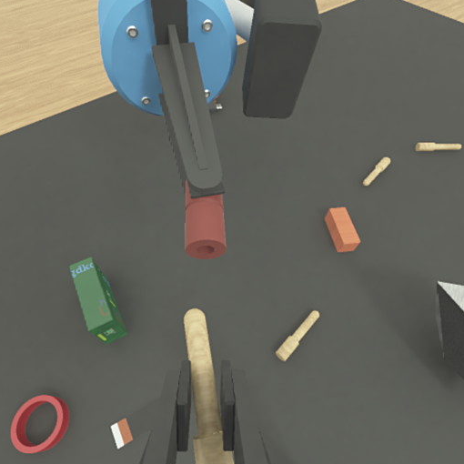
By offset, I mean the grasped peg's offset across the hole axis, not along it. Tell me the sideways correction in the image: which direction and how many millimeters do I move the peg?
Right, 4 mm
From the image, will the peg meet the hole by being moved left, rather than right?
No
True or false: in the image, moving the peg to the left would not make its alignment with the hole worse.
False
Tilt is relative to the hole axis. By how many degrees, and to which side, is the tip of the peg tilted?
7.1° to the left
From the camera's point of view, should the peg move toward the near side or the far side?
Toward the far side.
